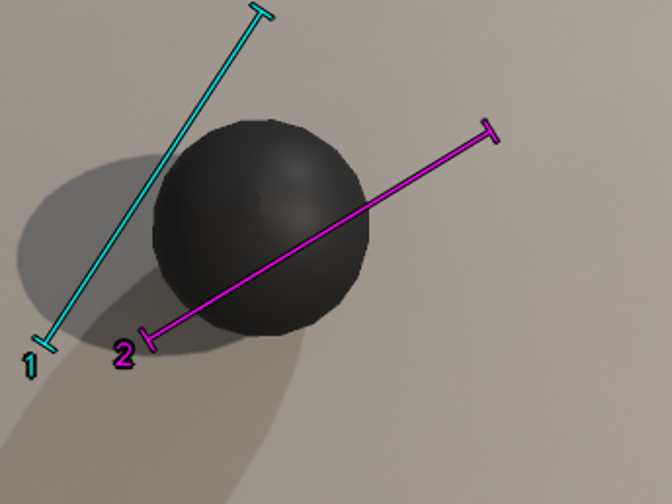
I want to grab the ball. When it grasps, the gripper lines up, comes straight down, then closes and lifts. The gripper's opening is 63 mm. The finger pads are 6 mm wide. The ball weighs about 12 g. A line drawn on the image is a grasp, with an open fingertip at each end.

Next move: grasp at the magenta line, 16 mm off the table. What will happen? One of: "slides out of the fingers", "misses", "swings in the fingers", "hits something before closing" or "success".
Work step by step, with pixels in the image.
Open fingertips: (147, 340) and (490, 131)
Way in: clear.
The fingers overlap it by 17 mm from their tips.
Width at the pads: 33 mm
Once gripped, the pads press on it about 10° from head-on.
Weight: about 12 g
Center of mass: (261, 228), 6 mm horizontally from the middle of where it's gripped
The pads can hold that.
Answer: success
